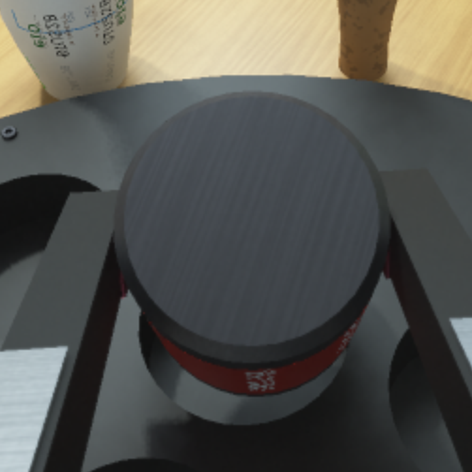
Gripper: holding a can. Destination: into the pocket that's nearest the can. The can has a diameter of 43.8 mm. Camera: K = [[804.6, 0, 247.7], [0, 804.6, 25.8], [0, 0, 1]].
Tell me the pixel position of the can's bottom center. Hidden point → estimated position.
[255, 281]
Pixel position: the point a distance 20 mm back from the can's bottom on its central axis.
[253, 254]
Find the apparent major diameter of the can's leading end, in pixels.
199 px
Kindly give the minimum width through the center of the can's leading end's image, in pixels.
194 px
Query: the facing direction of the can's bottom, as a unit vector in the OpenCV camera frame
[0.02, 0.51, 0.86]
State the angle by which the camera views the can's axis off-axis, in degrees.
13°
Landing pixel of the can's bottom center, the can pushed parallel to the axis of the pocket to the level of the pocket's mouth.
[257, 314]
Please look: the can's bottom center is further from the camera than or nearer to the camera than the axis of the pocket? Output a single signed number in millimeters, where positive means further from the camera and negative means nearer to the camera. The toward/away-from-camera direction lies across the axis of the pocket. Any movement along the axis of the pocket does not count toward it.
0
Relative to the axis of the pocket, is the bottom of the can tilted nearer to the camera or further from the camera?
Further
